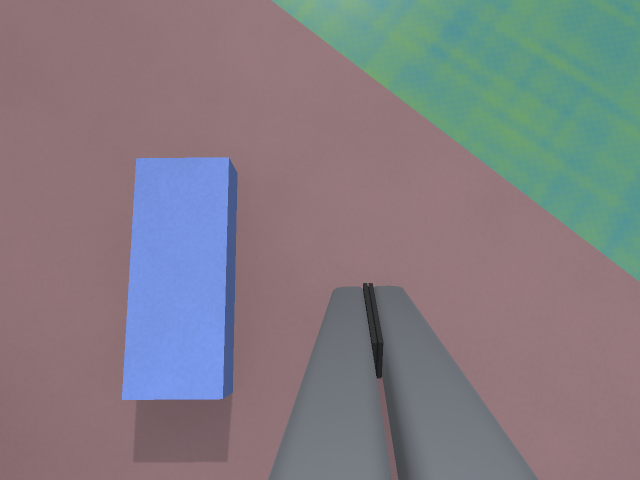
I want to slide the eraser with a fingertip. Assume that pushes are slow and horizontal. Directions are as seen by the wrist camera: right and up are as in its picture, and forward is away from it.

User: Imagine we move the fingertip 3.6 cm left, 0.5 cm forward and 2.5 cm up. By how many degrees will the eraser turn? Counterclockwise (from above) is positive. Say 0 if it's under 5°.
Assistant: 27

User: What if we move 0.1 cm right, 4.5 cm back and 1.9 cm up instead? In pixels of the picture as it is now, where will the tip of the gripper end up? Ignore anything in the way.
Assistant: (402, 201)
